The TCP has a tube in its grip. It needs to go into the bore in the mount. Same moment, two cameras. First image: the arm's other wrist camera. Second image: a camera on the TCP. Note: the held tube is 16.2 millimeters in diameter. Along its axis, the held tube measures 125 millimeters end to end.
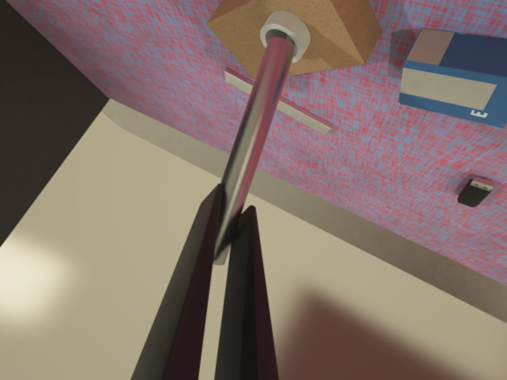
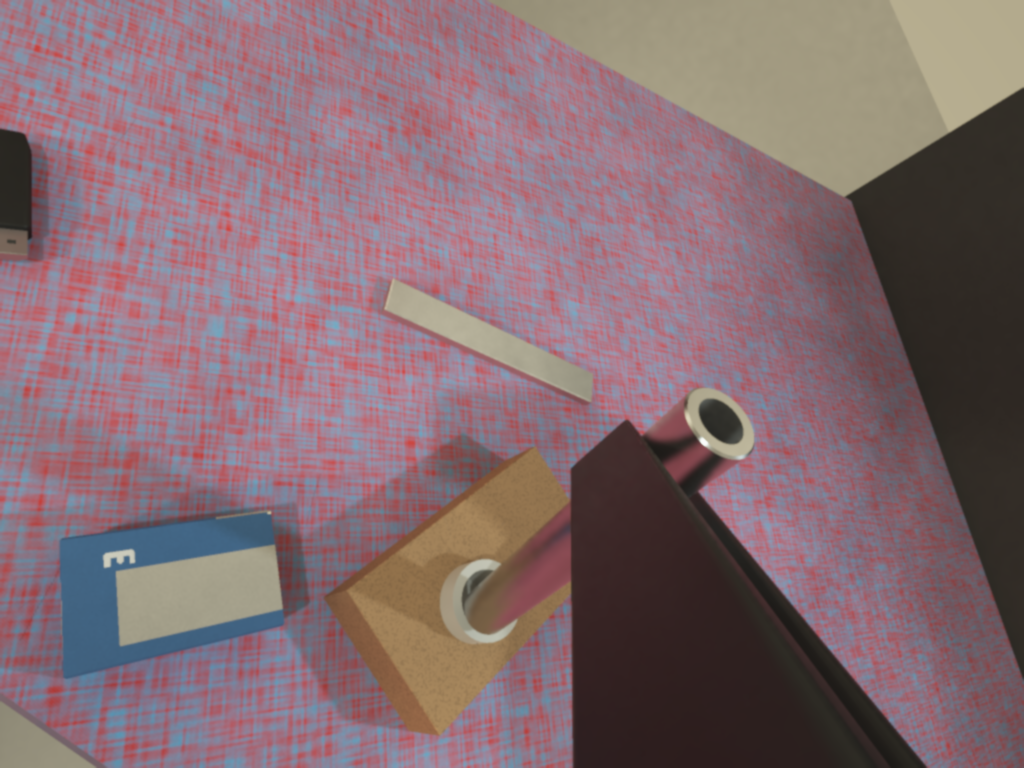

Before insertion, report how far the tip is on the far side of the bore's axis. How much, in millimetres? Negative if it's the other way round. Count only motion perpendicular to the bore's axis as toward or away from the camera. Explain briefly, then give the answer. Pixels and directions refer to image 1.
Image 1: tip at [281, 46], bore at [281, 44]
Image 2: tip at [486, 609], bore at [487, 600]
Let g be the gap along the axis, d the offset away from image 1's camera, and s the offset to the right in image 1
s ≈ 0.9 mm
In image 1 it looks 0.5 mm out along the axis: 0.82 g + 0.57 d = 0.5
In image 2 it looks 3.1 mm across the axis (down is positive): -0.83 d - 0.56 s = 3.1
Solving: g = 3.6 mm, d = -4.3 mm
Answer: -4.3
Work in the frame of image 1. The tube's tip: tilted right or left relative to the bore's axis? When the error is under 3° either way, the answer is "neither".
left
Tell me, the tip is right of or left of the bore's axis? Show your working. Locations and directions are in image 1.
Tip at [281, 46], bore at [281, 44]
Gap along the axis ≈ 3.6 mm
Pushed straight in, it lands at [284, 41]
Its miss has a component of 1.6 px right
Scale that way ≈ 1.8 px/mm
Offset = 1.6 / 1.8 = 0.9 mm
Answer: right
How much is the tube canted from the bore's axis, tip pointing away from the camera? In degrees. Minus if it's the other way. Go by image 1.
-7
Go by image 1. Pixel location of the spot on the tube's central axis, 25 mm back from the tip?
[267, 88]
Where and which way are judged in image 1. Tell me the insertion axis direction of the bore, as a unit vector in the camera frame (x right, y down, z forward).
[0.49, -0.85, 0.19]
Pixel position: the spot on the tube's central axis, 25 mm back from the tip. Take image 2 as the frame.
[515, 586]
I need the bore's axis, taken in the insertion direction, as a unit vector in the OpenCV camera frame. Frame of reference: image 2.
[-0.56, 0.35, 0.75]
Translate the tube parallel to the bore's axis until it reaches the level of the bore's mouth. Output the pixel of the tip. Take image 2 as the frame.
[481, 610]
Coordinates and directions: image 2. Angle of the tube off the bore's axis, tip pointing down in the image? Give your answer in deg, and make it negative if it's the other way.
13
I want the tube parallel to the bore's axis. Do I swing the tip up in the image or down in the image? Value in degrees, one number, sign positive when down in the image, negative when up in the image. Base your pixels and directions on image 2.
-13
